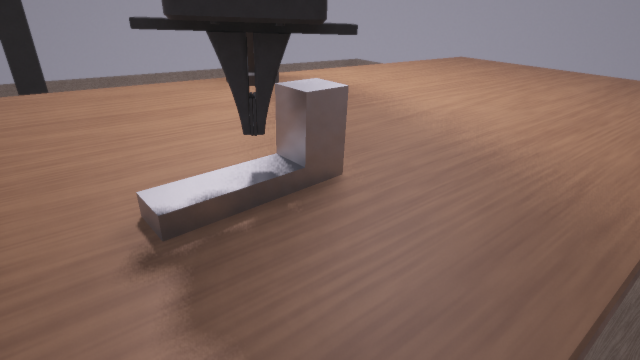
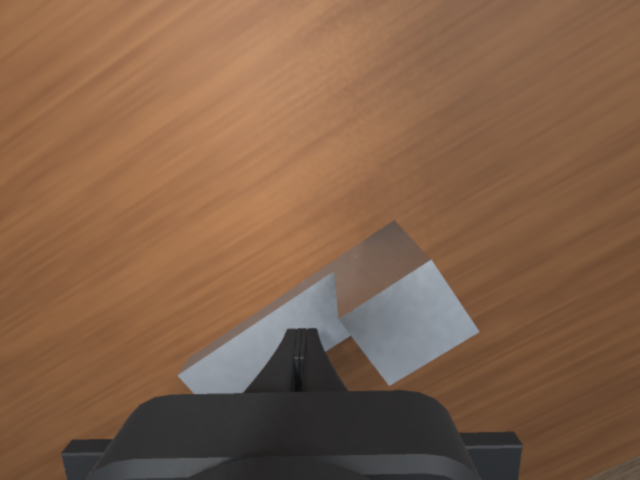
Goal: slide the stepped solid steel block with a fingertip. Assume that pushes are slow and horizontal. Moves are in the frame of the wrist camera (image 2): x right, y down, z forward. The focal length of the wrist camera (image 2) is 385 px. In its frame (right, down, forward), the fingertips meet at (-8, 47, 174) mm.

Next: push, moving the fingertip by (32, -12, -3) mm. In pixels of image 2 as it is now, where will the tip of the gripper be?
(374, 319)

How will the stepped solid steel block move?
It slides along with almost no turn.

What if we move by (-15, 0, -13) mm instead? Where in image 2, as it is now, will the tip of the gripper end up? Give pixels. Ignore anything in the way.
(264, 353)

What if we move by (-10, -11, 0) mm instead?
(280, 320)

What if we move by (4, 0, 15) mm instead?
(312, 336)
